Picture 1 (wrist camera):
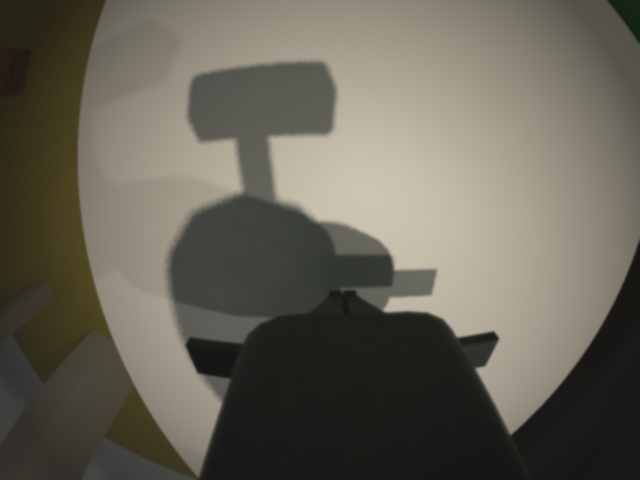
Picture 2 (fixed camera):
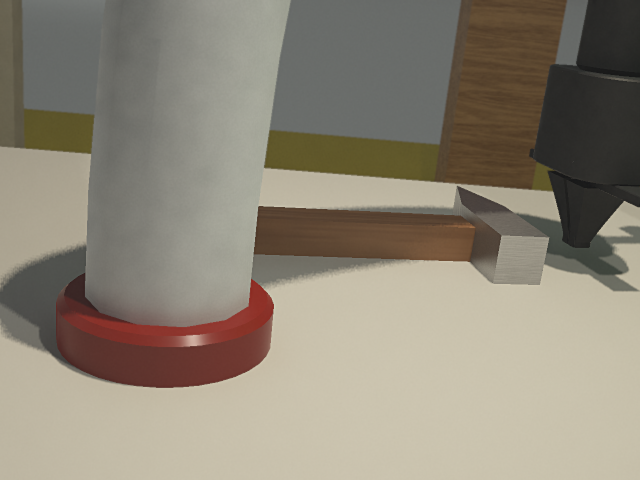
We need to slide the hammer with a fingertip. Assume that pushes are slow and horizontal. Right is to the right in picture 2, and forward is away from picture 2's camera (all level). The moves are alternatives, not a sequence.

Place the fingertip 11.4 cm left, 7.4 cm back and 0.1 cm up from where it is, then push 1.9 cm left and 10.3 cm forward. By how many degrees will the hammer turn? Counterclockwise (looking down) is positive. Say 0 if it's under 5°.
-51

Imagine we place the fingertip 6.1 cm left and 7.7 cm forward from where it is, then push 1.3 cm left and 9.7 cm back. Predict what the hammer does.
It slides, and turns counterclockwise by about 25° (seen from above).

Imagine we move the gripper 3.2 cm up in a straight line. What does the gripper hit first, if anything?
Nothing

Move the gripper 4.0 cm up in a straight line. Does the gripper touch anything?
No.

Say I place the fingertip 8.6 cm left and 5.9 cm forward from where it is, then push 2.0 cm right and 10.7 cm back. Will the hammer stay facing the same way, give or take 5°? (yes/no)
no

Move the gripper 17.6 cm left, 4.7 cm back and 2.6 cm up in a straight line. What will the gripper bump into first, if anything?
The hammer

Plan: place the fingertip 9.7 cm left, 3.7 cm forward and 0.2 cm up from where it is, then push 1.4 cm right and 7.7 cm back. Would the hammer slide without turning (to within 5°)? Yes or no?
No

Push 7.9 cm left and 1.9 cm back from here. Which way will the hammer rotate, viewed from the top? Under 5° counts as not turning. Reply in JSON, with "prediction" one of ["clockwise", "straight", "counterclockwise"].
{"prediction": "straight"}

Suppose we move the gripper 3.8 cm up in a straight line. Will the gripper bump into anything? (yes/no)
no

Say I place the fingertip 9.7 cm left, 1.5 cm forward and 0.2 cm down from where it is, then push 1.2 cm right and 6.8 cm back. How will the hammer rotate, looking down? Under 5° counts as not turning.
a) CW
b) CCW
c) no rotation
b
